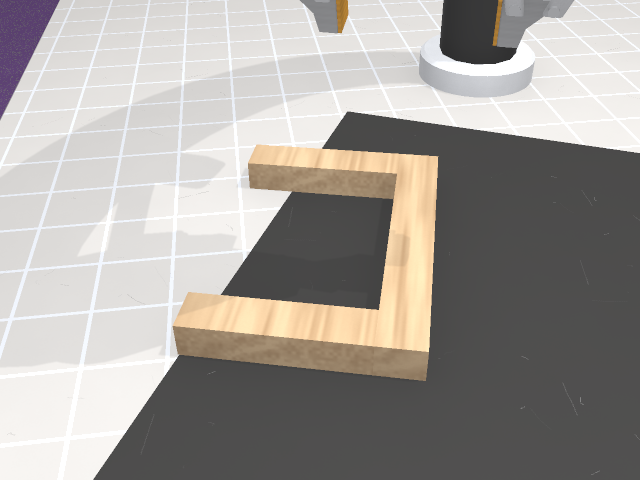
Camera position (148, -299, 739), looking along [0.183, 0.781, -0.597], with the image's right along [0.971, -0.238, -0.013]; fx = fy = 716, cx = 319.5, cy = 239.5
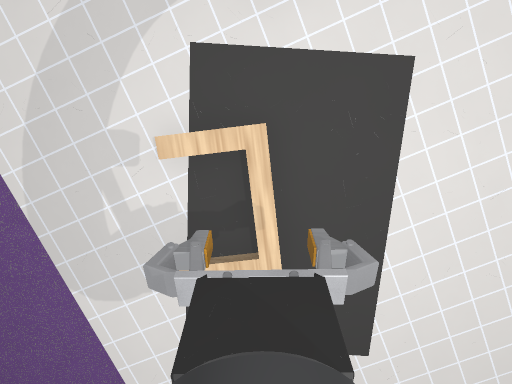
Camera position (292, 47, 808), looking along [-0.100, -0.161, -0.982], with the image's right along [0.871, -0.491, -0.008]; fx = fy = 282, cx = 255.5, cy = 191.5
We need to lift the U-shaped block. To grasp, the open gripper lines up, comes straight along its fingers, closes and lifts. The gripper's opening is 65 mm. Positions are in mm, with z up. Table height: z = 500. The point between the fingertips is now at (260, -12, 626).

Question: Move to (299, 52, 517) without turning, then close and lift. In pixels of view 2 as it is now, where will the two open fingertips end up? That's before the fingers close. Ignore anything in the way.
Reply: (229, 129) and (293, 128)

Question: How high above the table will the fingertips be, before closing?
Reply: 17 mm

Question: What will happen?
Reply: A finger hits the U-shaped block on the way in.

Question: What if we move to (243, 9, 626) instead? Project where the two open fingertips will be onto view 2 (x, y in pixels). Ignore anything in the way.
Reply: (173, 224) and (269, 222)

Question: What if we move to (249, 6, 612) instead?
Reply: (189, 218) and (279, 217)
